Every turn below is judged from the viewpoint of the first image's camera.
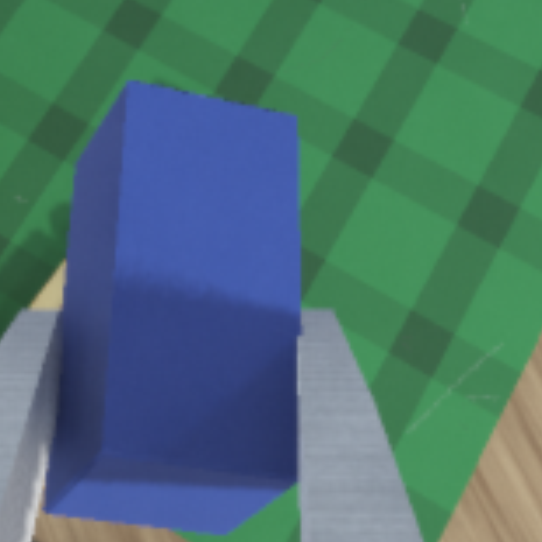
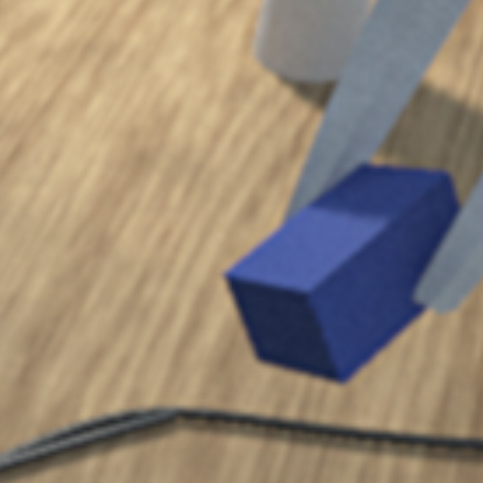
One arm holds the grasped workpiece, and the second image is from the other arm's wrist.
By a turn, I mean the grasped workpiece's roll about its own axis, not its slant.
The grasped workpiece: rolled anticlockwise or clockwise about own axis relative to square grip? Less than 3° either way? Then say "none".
clockwise
